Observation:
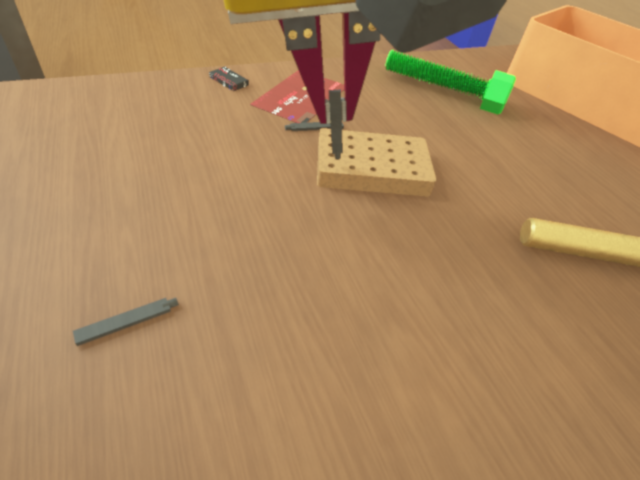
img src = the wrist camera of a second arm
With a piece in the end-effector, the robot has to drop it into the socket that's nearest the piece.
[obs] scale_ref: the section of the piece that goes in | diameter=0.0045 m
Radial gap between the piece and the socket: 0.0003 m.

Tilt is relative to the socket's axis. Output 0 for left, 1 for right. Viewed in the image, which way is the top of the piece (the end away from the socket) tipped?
0
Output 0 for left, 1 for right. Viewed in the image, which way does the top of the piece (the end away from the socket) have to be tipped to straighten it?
1
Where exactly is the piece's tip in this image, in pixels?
(337, 158)
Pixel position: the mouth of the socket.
(331, 165)
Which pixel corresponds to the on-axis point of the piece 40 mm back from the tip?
(335, 104)
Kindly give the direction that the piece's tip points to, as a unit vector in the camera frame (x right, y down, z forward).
[0.07, 0.69, 0.72]
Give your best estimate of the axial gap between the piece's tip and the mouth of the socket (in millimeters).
7 mm
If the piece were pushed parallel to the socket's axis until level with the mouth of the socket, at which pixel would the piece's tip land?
(336, 165)
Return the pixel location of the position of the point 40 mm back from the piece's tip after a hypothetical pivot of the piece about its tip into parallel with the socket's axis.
(346, 105)
